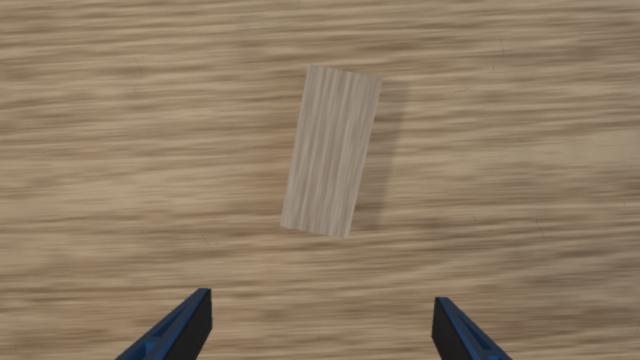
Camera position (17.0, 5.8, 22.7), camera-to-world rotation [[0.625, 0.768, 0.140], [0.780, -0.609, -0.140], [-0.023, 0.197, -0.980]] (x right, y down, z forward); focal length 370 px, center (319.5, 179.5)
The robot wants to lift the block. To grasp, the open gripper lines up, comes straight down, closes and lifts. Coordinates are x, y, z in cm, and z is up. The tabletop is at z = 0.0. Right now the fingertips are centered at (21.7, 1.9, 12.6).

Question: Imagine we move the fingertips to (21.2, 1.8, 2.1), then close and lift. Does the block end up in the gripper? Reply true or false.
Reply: true

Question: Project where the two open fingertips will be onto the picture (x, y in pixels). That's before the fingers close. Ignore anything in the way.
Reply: (260, 205) and (375, 209)

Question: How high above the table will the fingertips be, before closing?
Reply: 2.1 cm
